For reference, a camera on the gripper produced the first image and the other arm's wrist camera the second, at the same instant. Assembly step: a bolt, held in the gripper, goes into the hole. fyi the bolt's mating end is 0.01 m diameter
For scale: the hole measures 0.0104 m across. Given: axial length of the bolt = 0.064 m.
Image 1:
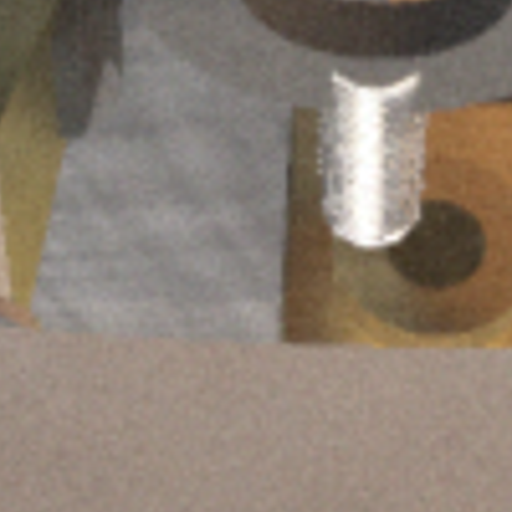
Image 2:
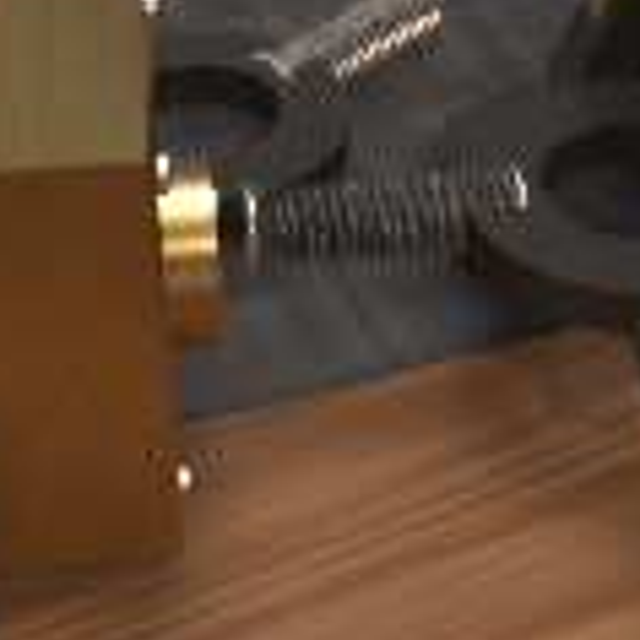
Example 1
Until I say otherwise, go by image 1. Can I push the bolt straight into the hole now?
No. Move the bolt 7 mm right and 2 mm to the near side. Then guide it straight in.
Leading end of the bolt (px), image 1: (371, 204)
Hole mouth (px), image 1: (435, 243)
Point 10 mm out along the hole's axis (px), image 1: (440, 199)
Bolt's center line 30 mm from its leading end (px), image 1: (375, 46)
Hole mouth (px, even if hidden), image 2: (215, 250)
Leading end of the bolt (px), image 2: (247, 229)
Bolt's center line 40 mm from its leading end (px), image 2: (608, 203)
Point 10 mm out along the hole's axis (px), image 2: (307, 243)
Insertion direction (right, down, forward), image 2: [-1.00, 0.07, -0.01]
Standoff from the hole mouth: 4 mm
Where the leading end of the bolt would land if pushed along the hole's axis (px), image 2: (212, 231)
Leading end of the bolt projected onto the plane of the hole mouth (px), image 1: (371, 221)
